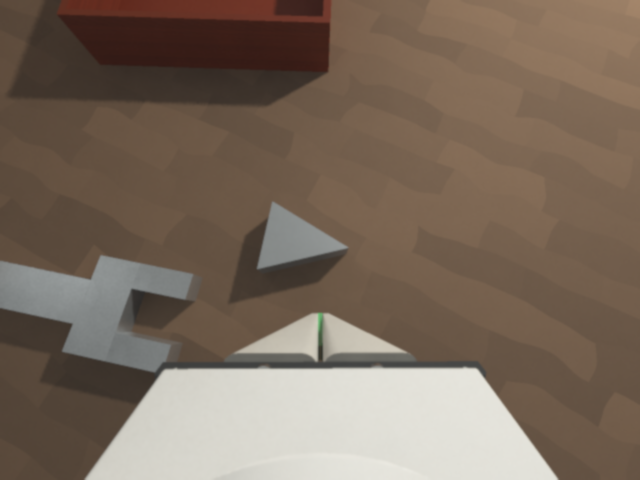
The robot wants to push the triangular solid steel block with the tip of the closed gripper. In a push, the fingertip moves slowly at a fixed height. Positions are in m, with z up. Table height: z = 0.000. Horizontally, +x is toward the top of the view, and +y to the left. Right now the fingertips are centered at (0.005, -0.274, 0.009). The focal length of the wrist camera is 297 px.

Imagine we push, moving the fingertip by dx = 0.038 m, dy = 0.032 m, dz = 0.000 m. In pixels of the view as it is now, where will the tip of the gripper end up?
(256, 241)

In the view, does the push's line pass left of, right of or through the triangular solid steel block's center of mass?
Left of it

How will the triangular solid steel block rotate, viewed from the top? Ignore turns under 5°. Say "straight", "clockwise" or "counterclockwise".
clockwise
